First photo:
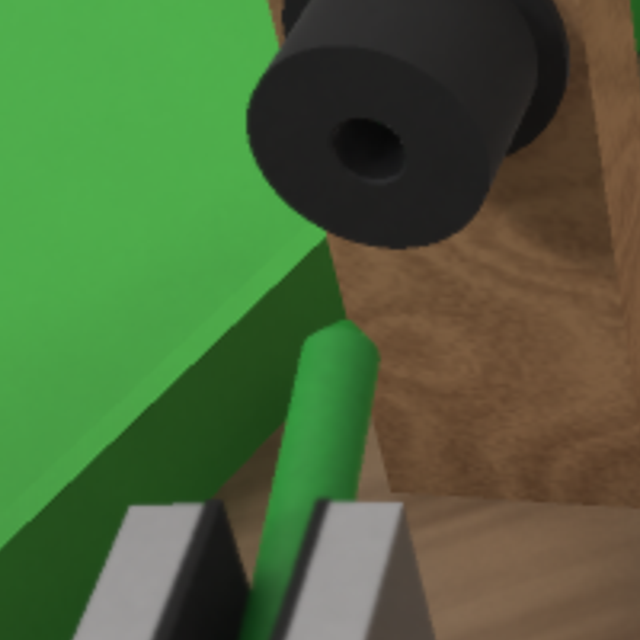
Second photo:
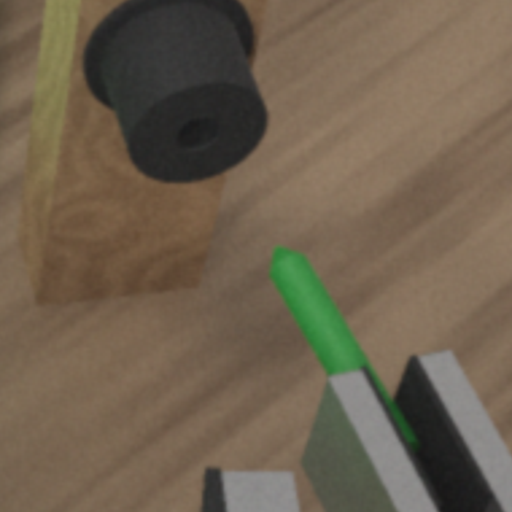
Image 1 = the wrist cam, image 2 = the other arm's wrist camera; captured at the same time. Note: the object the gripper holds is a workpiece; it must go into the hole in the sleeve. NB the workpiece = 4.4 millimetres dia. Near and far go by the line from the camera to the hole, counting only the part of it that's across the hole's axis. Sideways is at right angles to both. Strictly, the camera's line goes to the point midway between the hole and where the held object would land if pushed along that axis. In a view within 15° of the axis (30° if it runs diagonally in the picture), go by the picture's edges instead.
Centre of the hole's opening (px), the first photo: (368, 151)
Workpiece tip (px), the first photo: (347, 325)
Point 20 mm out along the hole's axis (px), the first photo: (260, 349)
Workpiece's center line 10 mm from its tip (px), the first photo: (323, 447)
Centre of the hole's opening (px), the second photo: (198, 134)
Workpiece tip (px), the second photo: (277, 248)
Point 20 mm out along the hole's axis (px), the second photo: (249, 272)
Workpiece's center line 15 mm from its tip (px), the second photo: (342, 359)
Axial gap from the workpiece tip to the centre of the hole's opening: 17.0 mm
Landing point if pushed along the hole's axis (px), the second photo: (233, 133)
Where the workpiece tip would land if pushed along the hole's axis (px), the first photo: (430, 158)

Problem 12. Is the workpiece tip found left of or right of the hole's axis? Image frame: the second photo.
Right

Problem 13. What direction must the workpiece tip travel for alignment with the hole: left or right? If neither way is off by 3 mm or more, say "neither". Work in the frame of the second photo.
Left

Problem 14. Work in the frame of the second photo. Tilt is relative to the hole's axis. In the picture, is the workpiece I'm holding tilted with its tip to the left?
Yes

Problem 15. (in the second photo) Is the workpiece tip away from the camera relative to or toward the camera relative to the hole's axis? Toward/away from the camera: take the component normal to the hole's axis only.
Away

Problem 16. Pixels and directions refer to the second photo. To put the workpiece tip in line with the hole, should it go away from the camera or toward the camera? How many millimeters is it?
Toward, 1.9 mm

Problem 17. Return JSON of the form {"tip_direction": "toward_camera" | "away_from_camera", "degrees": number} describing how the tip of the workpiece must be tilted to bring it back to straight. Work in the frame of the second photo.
{"tip_direction": "away_from_camera", "degrees": 6}

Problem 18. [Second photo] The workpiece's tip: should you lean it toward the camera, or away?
away
